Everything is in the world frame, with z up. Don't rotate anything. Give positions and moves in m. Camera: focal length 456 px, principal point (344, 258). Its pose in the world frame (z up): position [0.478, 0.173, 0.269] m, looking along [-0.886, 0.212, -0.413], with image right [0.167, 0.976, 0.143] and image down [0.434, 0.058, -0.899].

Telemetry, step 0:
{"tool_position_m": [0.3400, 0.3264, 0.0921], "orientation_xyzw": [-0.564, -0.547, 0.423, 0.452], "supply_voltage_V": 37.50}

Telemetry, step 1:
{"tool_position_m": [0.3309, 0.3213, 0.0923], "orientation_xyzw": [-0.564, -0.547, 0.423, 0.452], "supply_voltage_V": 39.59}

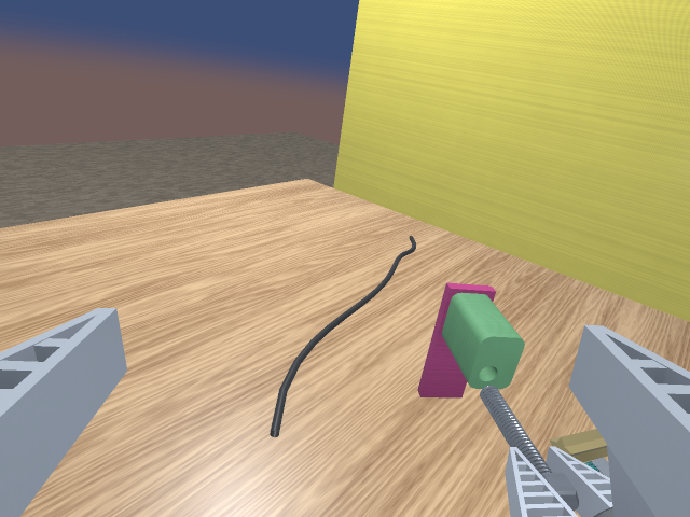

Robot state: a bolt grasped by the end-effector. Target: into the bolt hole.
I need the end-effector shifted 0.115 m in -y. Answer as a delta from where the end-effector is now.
[0.0000, -0.1150, 0.0000]
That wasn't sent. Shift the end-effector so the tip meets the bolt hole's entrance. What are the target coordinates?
[0.3196, 0.3253, 0.0973]
